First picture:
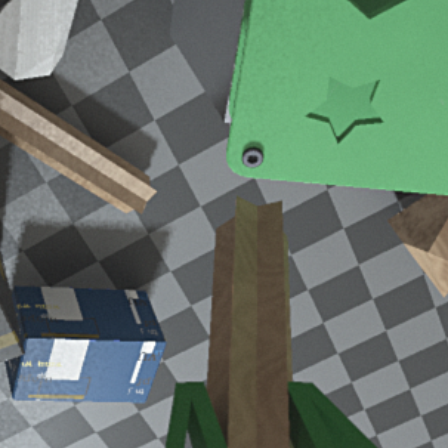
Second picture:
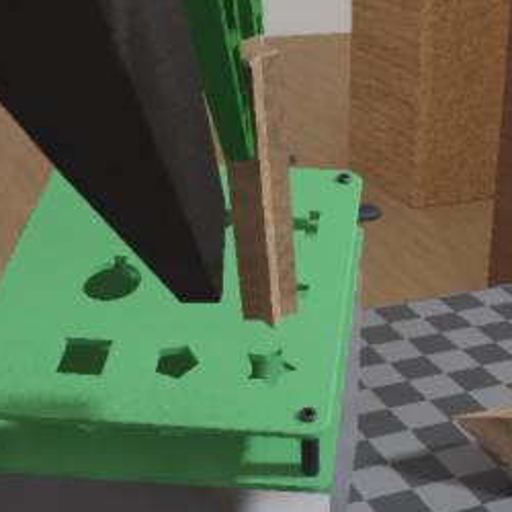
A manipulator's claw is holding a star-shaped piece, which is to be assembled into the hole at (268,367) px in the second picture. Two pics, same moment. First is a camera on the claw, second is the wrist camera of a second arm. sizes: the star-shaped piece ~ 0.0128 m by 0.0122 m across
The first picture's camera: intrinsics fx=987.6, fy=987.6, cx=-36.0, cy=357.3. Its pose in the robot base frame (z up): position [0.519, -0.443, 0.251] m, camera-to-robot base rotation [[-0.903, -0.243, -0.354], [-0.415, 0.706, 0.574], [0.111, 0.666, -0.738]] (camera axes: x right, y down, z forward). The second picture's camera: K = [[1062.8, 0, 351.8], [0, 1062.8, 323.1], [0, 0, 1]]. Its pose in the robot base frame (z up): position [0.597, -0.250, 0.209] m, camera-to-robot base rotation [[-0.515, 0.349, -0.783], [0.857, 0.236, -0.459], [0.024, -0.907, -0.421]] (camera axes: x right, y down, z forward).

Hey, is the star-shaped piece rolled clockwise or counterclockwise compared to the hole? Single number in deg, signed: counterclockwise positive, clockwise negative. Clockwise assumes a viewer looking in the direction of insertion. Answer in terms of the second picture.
-1
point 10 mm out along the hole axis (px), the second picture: (266,340)
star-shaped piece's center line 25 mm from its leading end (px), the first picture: (252,306)

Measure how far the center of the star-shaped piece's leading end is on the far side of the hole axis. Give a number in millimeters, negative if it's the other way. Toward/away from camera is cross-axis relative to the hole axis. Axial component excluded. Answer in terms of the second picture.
-17.9

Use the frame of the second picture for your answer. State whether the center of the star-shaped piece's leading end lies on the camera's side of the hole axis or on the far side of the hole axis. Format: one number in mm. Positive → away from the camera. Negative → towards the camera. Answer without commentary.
-17.9
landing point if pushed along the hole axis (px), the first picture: (254,123)
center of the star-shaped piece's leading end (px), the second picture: (269,312)
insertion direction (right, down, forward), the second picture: [0.00, 0.72, 0.69]
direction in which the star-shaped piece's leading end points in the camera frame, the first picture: [0.22, -0.66, 0.72]
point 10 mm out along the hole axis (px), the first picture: (350,133)
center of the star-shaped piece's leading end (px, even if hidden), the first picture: (253,221)
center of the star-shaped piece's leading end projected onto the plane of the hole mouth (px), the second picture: (277,417)
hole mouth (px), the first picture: (346,108)

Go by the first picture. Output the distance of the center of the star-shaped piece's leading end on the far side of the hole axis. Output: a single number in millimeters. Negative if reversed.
0.7

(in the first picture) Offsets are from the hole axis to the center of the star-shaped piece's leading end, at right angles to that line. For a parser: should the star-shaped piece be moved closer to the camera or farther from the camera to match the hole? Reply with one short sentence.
It should be moved closer to the camera.
